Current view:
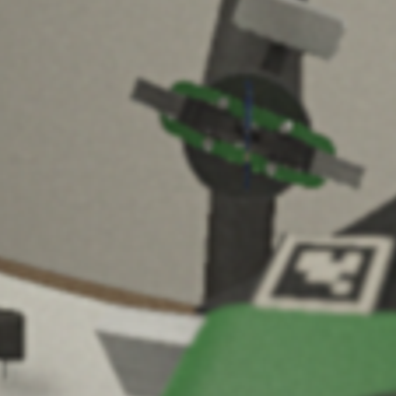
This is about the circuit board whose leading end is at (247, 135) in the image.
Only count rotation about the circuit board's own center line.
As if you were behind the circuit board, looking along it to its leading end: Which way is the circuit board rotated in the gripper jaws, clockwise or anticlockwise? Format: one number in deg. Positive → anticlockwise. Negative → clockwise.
-20

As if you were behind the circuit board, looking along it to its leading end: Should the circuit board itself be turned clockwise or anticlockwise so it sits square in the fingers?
Anticlockwise

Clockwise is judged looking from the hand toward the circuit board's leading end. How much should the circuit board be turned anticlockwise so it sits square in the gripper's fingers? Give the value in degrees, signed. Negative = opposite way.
20

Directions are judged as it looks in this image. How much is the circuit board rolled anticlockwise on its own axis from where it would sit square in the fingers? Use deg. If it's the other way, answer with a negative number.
20
